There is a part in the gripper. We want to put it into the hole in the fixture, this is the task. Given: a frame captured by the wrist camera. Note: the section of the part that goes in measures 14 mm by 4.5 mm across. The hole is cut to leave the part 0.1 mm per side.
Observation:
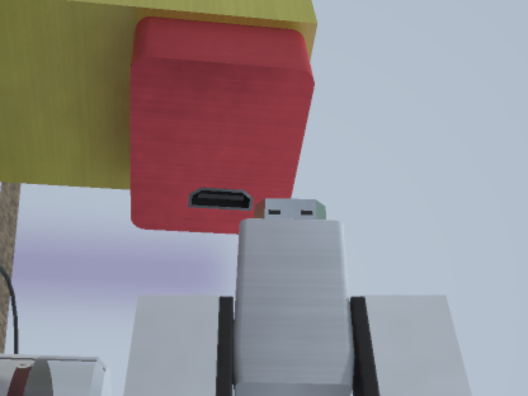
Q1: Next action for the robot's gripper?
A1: Swing the part's rear end 5° to the right, pivoting on its tip. Turn it 7° clockwise, as seen from its rear end. Shift the part 14.8 mm to the left and 19.7 mm away from the viewer. Then slide it straight in.

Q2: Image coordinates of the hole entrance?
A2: [221, 198]

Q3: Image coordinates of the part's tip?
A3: [289, 206]

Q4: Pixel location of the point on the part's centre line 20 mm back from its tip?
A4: [290, 280]

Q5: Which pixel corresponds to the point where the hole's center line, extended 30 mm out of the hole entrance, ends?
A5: [225, 286]

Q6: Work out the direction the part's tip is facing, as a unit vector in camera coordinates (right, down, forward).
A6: [0.03, -0.75, 0.66]

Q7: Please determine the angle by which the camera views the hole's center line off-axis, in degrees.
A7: 39

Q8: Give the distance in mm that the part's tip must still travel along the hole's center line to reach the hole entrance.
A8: 28.8 mm

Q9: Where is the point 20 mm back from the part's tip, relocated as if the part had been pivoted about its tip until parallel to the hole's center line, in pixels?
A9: [300, 278]
